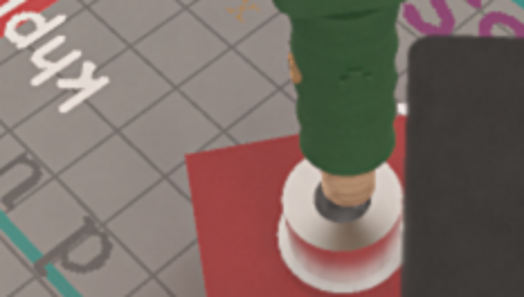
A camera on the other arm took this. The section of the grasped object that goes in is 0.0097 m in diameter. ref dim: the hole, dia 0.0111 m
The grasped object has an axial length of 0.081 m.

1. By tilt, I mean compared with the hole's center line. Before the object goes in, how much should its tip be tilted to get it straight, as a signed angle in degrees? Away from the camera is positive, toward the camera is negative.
+7°

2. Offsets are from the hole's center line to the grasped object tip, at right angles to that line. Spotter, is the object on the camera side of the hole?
Yes

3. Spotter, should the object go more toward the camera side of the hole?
No

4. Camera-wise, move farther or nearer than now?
Farther

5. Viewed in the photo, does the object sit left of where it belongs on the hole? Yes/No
No
